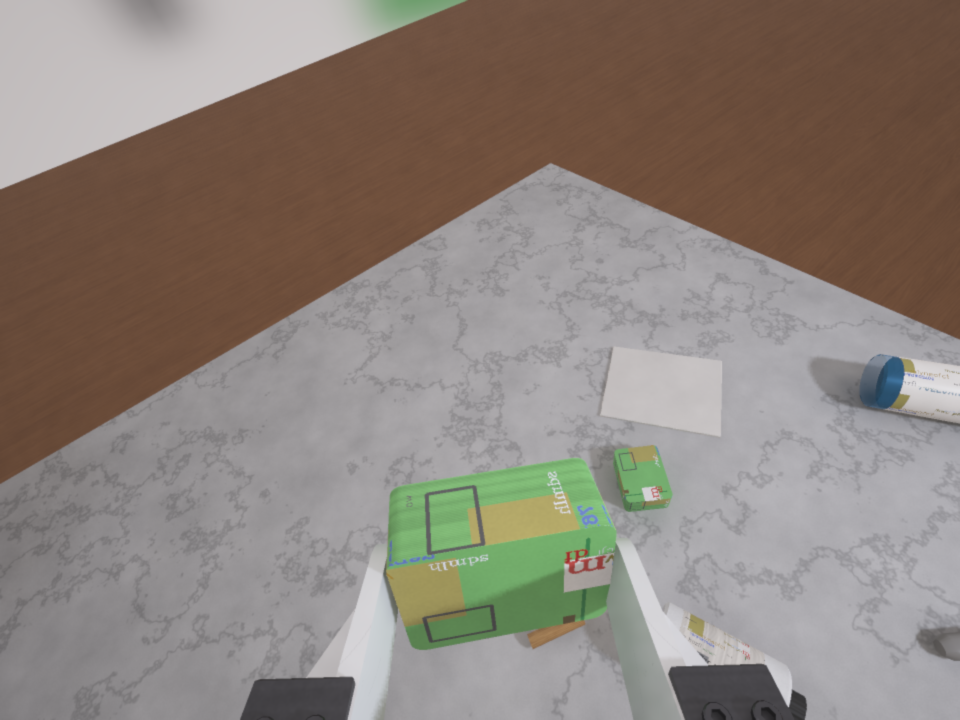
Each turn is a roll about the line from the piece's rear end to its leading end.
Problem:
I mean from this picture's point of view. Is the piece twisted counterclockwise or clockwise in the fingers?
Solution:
counterclockwise

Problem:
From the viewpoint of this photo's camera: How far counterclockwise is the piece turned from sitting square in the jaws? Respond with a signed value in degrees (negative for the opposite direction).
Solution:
4

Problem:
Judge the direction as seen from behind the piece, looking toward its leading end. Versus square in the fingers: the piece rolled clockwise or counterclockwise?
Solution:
counterclockwise
